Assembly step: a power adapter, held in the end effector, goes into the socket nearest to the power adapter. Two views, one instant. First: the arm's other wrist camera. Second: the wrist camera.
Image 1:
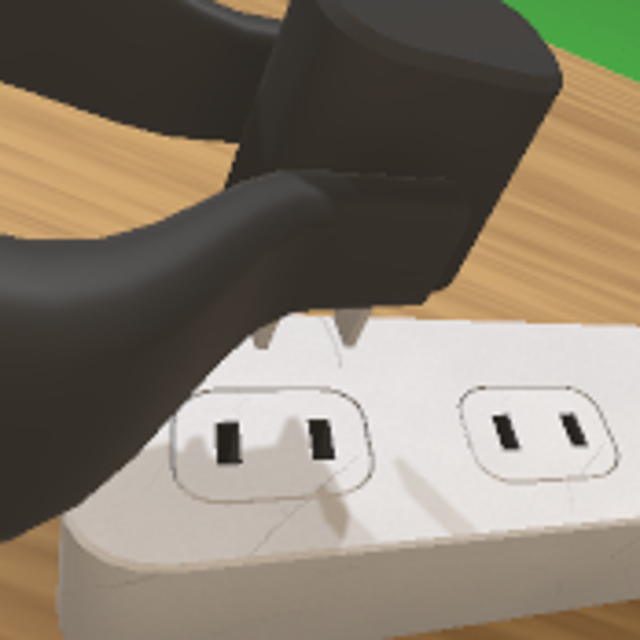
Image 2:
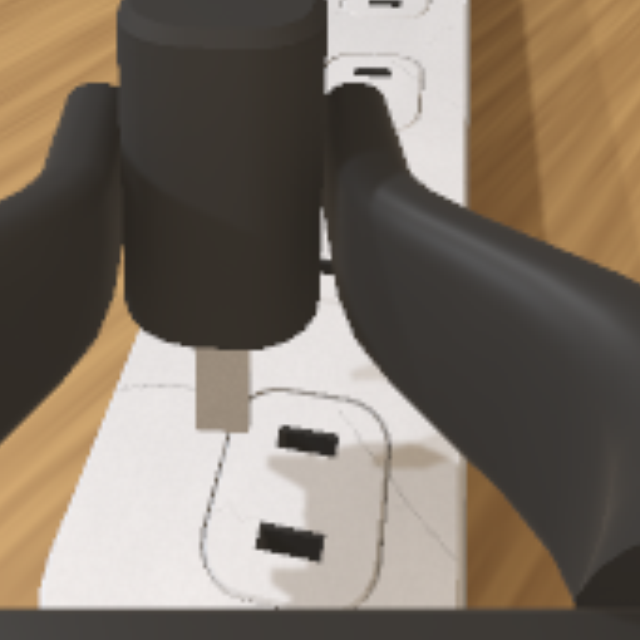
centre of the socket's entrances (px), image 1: (276, 441)
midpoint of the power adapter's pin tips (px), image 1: (300, 334)
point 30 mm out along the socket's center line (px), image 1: (311, 285)
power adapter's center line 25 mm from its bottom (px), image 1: (358, 207)
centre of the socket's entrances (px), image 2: (299, 488)
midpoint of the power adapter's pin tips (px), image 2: (227, 385)
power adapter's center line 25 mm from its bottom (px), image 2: (227, 210)
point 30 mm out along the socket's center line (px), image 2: (280, 306)
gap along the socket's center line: 13.5 mm
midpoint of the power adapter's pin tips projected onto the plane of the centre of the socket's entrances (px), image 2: (237, 461)
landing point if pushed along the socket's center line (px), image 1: (285, 398)
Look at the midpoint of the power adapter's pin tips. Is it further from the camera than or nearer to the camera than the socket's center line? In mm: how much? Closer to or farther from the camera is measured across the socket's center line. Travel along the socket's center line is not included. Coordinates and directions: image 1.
8.8 mm further
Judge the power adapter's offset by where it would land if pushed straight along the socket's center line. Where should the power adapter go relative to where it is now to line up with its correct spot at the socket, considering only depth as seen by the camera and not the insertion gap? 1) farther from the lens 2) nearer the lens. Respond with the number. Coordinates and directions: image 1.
2
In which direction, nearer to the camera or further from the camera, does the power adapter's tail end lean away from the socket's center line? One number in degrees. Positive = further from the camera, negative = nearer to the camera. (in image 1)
-2
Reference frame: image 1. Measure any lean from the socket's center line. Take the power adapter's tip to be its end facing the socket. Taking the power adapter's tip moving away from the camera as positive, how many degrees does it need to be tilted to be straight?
-2°
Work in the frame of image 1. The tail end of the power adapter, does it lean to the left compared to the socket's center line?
no
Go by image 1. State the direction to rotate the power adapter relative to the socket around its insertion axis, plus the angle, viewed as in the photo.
clockwise, 10°
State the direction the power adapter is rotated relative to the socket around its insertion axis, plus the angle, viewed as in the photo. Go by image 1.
counterclockwise, 10°
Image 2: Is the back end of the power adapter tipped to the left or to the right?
right
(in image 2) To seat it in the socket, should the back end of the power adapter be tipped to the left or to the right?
left
